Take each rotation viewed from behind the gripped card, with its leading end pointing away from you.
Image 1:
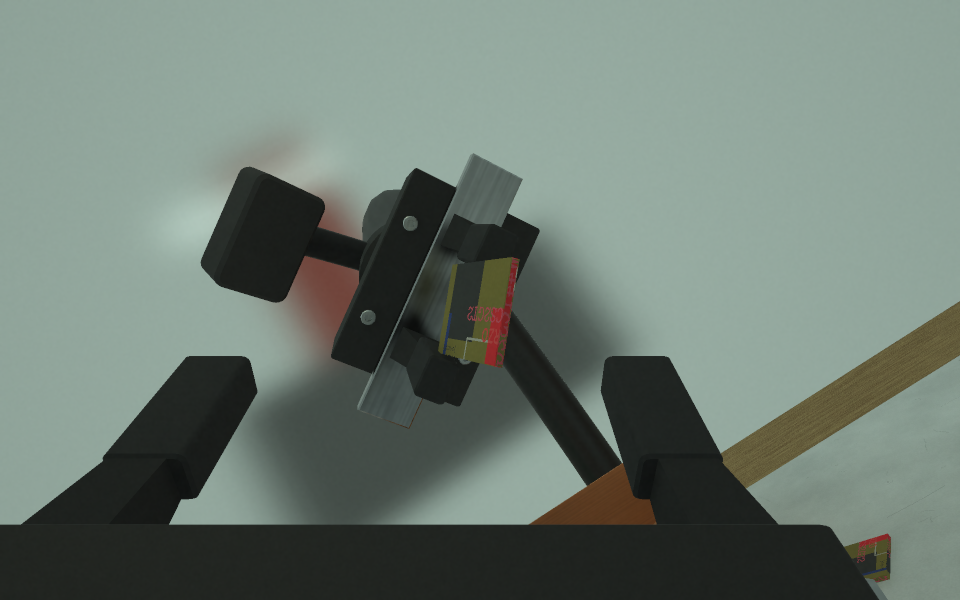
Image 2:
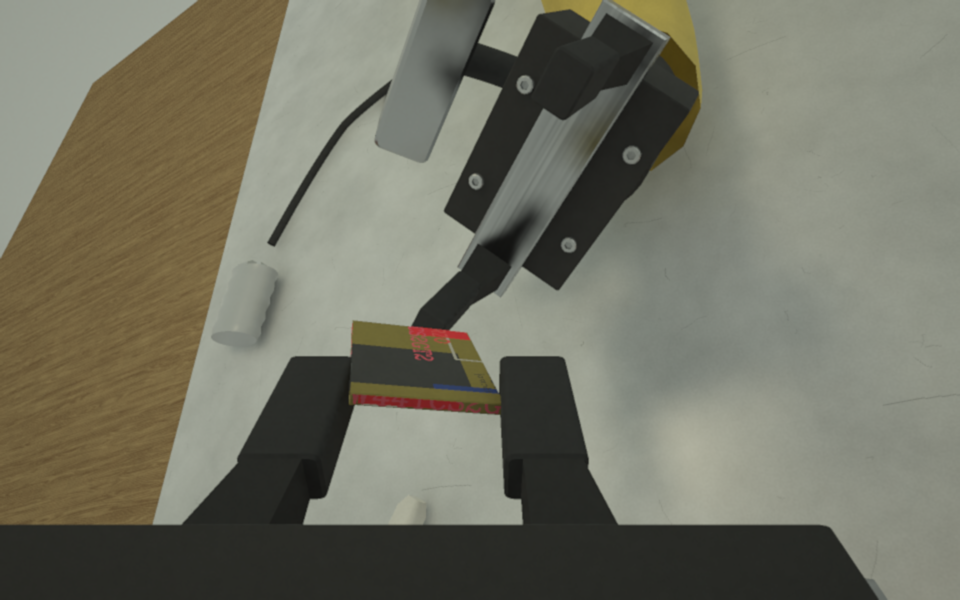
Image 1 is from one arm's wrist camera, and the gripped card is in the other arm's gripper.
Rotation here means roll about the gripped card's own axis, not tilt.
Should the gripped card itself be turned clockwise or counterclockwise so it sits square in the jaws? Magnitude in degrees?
Counterclockwise, 11 degrees

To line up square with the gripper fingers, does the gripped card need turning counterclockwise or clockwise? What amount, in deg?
Counterclockwise, 11 degrees

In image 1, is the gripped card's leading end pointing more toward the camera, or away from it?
Toward
